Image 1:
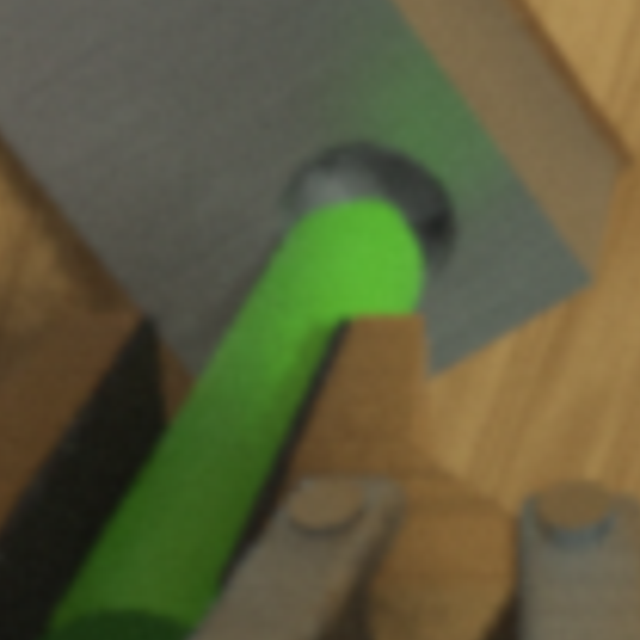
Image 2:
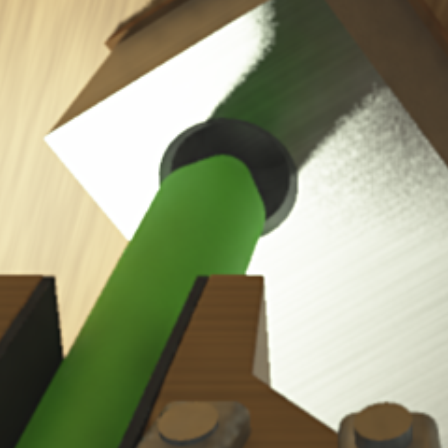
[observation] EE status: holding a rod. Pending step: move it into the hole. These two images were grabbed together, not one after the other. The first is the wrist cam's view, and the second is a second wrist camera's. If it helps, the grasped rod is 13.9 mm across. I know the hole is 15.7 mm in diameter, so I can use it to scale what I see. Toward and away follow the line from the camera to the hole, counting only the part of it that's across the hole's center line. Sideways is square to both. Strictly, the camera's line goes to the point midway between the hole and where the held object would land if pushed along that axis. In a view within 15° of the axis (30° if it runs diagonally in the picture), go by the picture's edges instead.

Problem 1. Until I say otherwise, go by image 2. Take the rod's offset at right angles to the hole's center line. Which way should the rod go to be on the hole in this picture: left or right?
right
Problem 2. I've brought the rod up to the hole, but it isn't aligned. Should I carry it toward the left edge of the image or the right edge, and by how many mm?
The right edge, 0.6 mm
